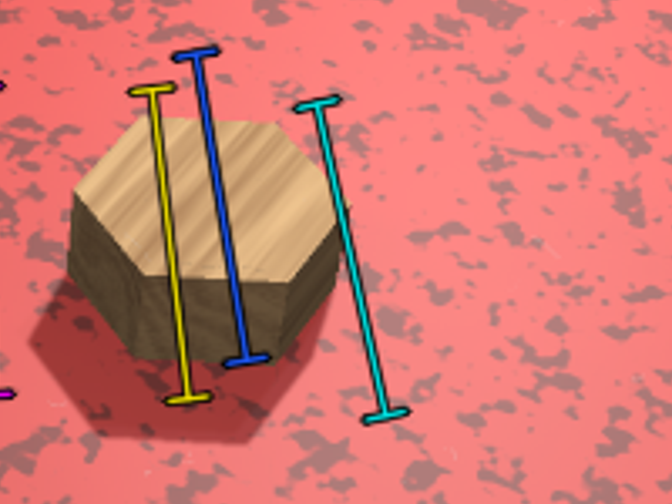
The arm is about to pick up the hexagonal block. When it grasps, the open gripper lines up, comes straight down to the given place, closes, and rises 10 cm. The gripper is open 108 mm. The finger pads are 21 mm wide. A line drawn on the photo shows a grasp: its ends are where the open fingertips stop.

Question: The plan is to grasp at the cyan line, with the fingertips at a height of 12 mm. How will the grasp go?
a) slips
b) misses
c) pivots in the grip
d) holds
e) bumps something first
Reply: a
